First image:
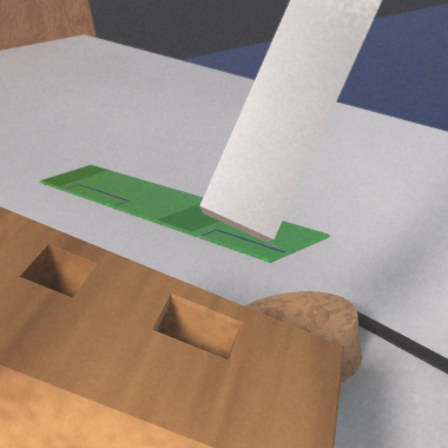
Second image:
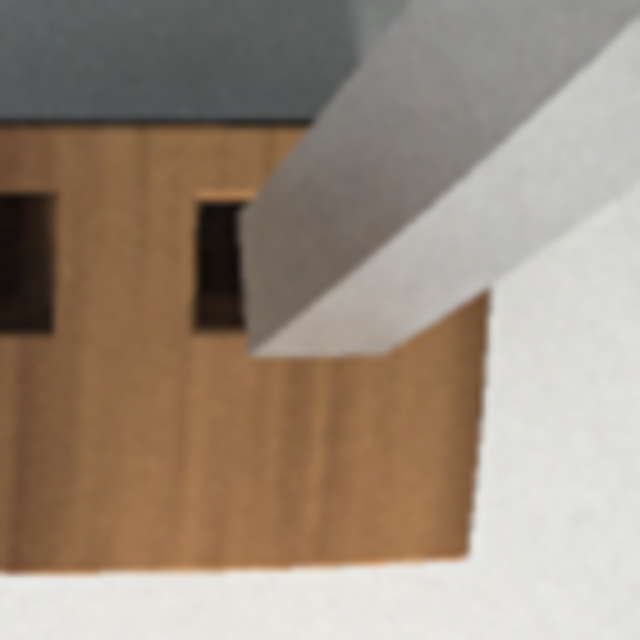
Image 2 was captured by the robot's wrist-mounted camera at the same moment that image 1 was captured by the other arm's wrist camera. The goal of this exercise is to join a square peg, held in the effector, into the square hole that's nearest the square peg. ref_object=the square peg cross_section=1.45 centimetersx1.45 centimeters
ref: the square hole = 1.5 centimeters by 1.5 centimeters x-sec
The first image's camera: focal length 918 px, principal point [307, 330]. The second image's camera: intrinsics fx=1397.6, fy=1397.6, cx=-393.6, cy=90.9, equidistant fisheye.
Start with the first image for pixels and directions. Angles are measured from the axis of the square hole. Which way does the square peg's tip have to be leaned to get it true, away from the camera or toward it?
Away
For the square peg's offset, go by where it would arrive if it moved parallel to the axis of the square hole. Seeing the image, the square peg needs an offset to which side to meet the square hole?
The right
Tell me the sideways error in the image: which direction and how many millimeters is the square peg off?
Left, 1.0 mm
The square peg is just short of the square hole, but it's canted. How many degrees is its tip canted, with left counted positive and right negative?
+2°
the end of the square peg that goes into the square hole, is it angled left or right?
left
